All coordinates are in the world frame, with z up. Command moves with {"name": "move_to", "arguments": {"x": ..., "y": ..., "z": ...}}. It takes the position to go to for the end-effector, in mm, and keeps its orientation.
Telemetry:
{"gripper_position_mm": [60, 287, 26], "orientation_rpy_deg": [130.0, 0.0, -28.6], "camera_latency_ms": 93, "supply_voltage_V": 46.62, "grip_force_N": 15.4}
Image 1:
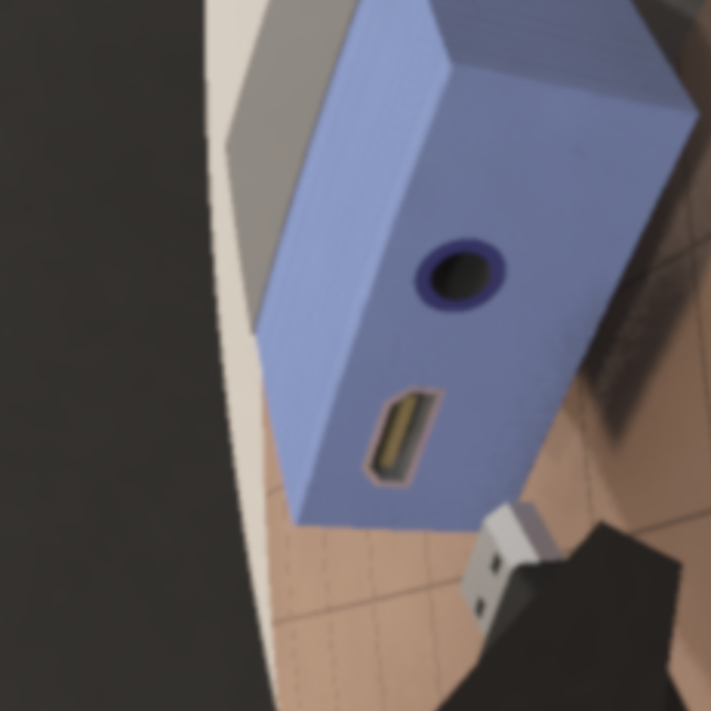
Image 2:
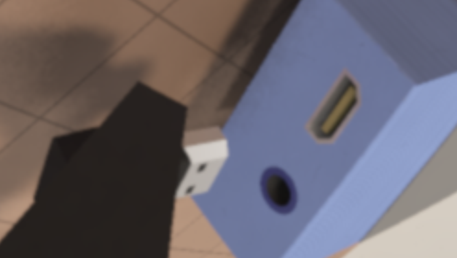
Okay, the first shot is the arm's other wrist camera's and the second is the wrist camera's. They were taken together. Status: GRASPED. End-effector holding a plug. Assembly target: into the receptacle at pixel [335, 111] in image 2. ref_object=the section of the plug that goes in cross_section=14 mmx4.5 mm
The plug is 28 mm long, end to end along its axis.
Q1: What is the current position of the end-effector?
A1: [60, 287, 26]

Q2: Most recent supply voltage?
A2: 46.62 V
